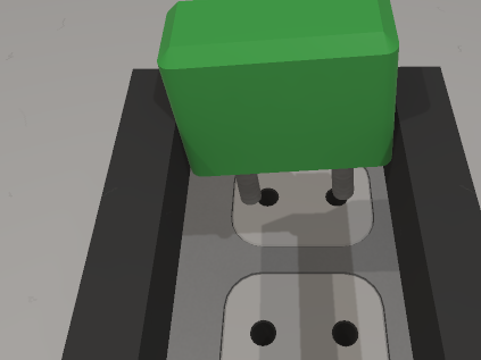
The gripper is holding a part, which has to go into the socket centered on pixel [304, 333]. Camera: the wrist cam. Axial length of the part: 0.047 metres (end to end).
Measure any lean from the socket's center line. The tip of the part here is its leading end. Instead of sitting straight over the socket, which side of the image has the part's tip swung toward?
Right
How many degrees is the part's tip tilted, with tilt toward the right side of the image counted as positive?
4°
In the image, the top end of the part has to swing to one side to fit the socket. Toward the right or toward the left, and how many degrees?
Toward the right, 4°
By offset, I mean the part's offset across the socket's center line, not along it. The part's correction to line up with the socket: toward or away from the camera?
Toward
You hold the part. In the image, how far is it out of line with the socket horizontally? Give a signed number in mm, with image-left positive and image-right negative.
+1.5 mm
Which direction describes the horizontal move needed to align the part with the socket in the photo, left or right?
Right
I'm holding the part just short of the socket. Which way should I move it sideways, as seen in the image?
Right.
